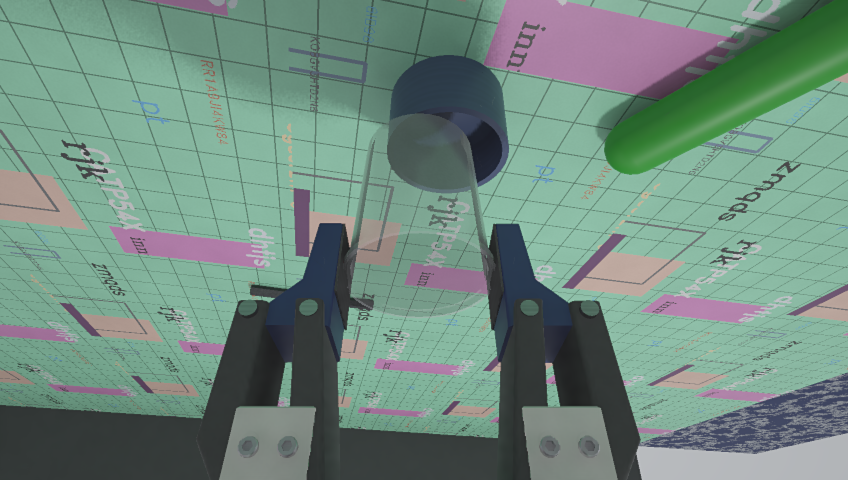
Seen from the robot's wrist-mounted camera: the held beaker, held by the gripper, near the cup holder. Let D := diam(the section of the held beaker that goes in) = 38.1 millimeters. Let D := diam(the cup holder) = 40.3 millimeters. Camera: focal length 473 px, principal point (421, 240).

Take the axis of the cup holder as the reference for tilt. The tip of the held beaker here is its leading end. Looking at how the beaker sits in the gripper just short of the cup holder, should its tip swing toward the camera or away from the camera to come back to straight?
Its tip should swing 4° toward the camera.

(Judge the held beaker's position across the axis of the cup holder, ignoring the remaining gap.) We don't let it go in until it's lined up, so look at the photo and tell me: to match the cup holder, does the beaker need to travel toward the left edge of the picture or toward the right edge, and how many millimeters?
Toward the right edge, 10 mm

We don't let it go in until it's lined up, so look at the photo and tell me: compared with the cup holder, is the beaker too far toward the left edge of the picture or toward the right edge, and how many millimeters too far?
Toward the left edge, 10 mm
